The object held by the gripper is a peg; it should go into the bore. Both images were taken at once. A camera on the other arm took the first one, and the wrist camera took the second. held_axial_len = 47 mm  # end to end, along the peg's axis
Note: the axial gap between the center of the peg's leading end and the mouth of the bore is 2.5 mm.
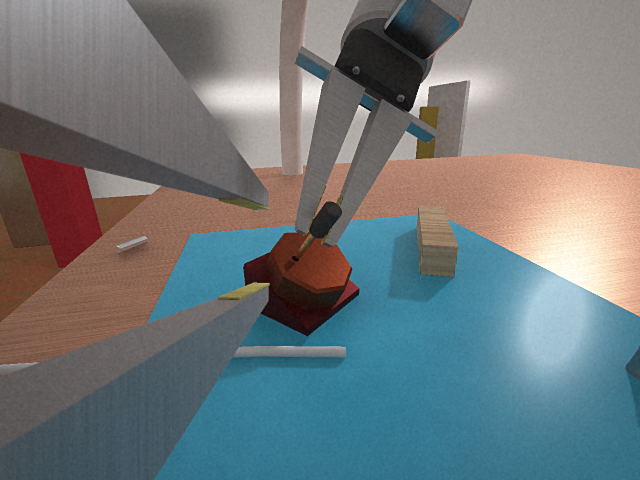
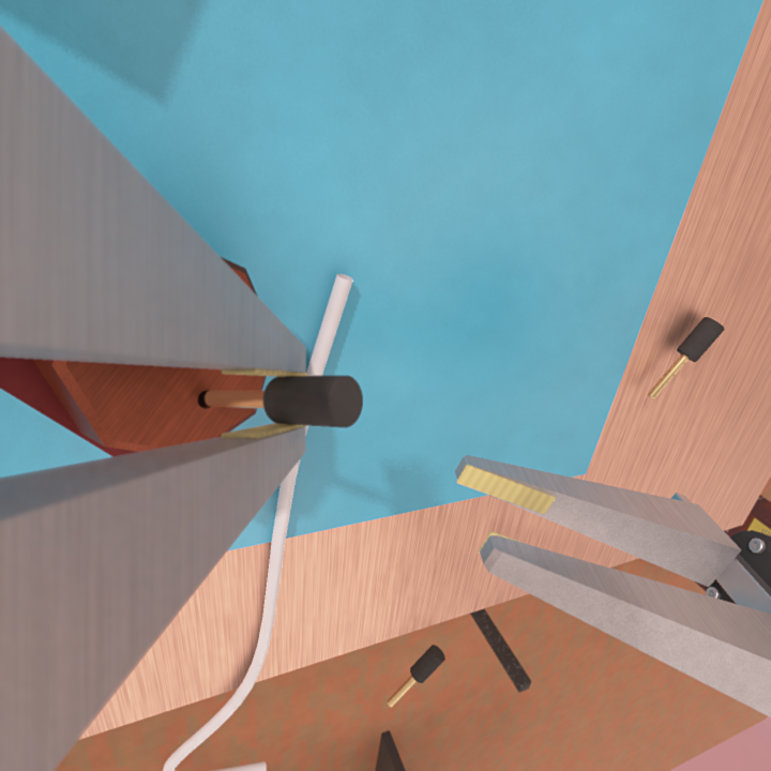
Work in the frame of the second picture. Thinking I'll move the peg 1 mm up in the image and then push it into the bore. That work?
Not yet. That move goes the wrong way. Tilt the peg's tail end 9° down in the image and 6° towards the camera, pivoting on its leading end. Shift the peg 1 mm down in the image. Then push it straight in.
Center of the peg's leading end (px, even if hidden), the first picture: (297, 256)
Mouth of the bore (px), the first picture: (295, 258)
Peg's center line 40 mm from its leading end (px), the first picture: (327, 216)
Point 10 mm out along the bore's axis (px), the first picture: (300, 247)
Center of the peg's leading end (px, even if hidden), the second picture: (211, 398)
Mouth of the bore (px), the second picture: (206, 399)
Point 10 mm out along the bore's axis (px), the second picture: (225, 405)
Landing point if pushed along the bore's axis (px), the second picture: (206, 397)
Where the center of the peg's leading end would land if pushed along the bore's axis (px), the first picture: (296, 258)
